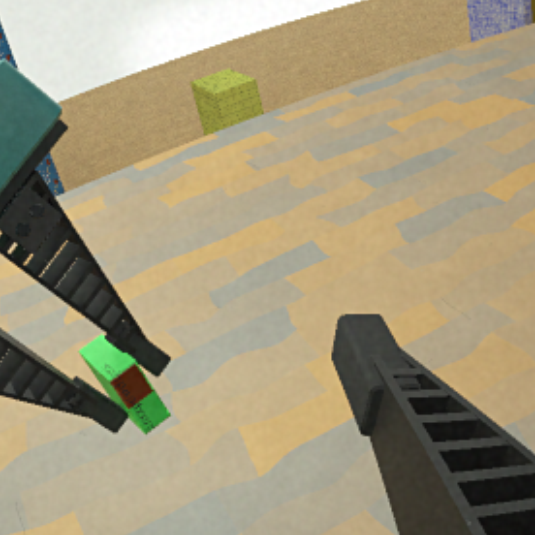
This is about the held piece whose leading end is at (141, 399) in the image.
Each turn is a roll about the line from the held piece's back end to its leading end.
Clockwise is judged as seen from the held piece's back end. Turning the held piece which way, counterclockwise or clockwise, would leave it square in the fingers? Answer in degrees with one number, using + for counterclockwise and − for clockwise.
-19
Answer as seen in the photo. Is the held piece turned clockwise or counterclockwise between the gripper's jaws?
Clockwise
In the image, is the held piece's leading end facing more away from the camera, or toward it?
Toward
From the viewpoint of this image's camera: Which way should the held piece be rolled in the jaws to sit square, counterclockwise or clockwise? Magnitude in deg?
19° counterclockwise
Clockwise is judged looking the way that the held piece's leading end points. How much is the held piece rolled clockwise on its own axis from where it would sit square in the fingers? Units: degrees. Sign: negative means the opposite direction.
-19
